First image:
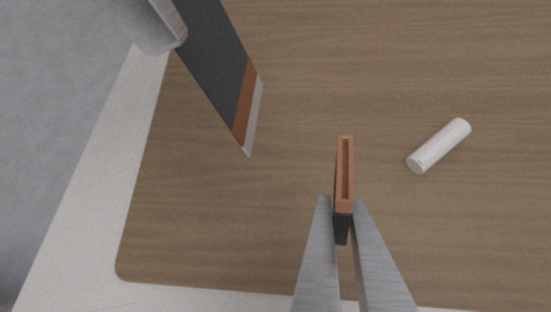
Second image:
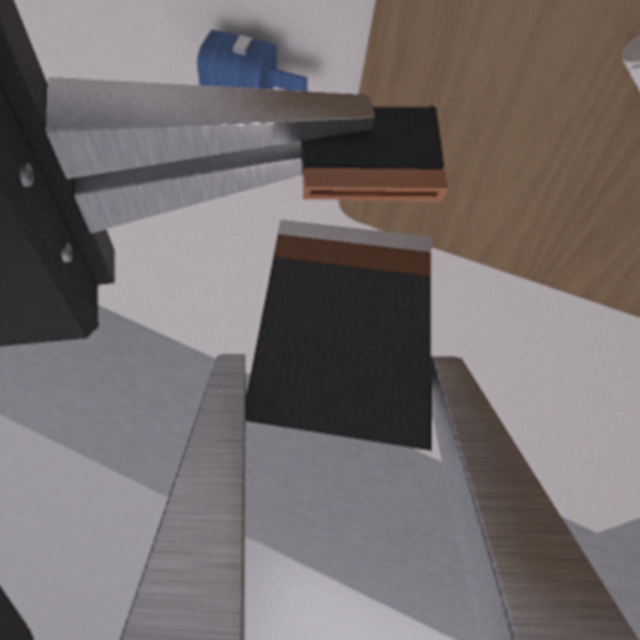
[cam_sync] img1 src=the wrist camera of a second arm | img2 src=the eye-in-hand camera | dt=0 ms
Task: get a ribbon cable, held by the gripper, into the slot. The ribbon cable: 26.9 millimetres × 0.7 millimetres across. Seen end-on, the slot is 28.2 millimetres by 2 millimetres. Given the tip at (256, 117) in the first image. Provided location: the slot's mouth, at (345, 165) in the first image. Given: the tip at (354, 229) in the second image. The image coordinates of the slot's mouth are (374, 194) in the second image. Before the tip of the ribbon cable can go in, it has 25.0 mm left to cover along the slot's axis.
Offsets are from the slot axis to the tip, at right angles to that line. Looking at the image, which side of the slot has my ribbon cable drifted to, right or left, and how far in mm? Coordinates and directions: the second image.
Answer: Left, 4 mm
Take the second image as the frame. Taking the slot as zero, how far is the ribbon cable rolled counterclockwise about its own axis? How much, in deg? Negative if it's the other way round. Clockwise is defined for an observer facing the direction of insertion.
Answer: +2
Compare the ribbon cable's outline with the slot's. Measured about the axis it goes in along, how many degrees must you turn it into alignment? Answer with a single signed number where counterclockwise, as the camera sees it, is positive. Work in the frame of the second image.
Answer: -2 degrees
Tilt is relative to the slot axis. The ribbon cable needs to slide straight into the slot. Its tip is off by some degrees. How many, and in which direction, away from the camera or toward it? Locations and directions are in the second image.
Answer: 18 degrees, away from the camera.
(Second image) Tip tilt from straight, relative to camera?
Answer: 18° away from the camera.
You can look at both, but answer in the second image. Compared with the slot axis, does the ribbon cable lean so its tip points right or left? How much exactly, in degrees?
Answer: 6° right
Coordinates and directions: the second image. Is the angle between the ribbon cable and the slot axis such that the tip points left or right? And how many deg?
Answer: 6° right
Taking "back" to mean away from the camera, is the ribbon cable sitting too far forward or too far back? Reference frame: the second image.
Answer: too far forward
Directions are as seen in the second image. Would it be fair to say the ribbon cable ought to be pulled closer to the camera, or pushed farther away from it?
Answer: pushed
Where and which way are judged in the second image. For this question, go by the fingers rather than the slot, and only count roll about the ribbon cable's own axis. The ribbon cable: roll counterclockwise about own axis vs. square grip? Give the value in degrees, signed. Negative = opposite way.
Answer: -1
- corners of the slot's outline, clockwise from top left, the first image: (342, 137), (348, 137), (348, 198), (341, 198)
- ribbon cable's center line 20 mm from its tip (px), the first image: (221, 56)
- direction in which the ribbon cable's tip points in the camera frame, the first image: [0.35, 0.60, 0.72]
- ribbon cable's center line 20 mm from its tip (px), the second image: (346, 309)
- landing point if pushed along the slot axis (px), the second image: (346, 119)
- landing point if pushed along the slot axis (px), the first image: (263, 181)
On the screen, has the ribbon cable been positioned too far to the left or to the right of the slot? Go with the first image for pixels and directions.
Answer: It has been positioned too far to the left.
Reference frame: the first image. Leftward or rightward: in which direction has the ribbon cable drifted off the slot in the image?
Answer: Leftward
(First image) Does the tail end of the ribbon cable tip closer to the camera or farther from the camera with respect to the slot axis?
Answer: closer
